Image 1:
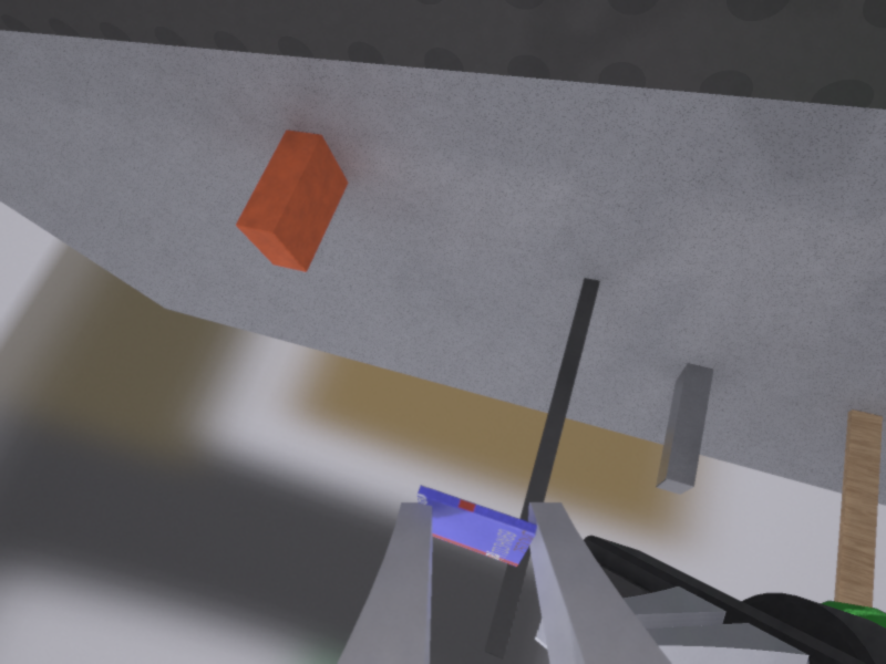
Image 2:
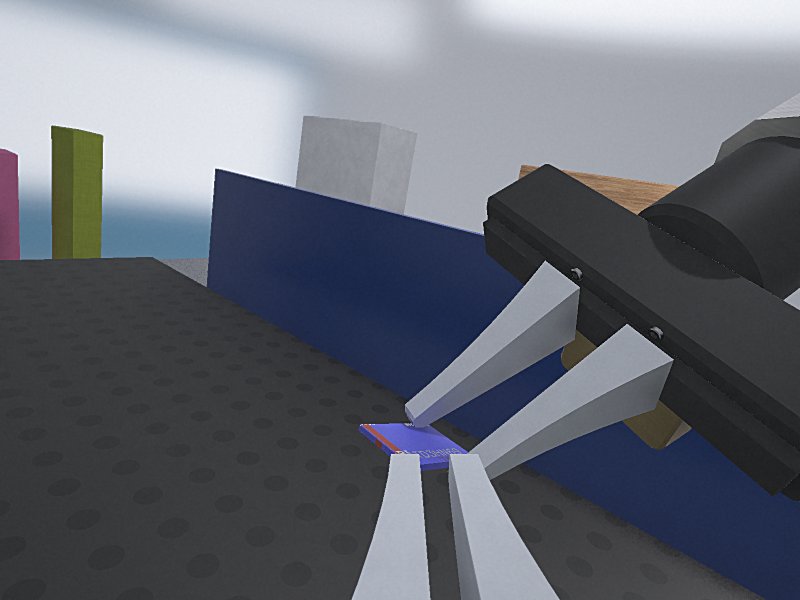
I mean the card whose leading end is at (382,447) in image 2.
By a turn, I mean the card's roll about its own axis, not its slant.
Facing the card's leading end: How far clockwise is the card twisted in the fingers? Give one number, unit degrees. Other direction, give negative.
-19
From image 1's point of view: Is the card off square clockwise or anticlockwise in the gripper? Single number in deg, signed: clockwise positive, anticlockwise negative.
+19
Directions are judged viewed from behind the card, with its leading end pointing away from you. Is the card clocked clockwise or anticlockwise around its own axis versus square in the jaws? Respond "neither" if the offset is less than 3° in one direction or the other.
Clockwise
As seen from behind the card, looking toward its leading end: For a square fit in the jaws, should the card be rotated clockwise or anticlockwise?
Anticlockwise
